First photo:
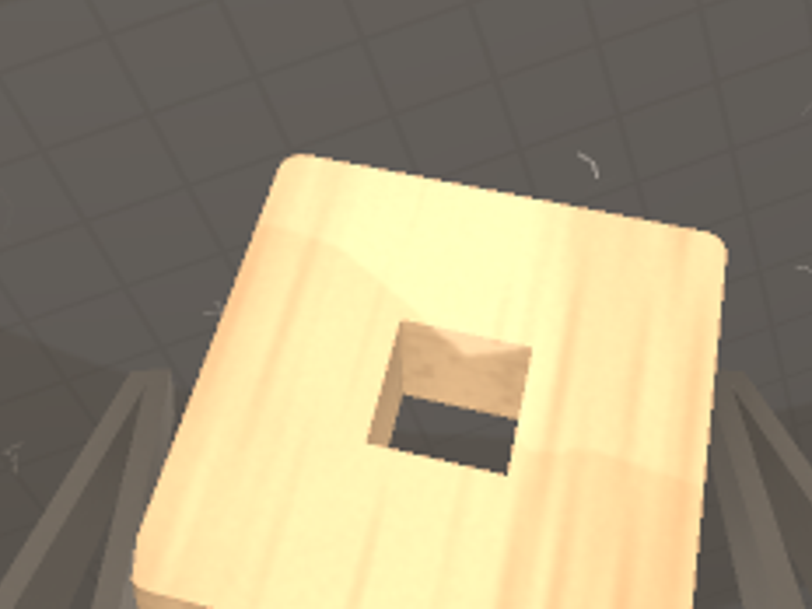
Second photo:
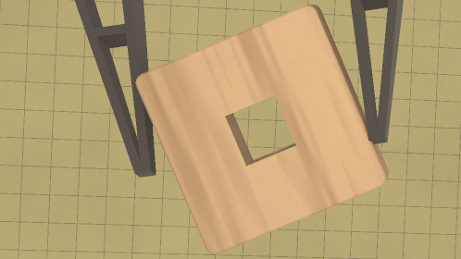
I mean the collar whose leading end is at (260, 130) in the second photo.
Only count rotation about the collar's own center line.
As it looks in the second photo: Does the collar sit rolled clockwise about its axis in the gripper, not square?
no
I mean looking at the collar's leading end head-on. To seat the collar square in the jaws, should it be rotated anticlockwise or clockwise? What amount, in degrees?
clockwise, 14°
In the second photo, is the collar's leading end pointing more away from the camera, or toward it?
toward
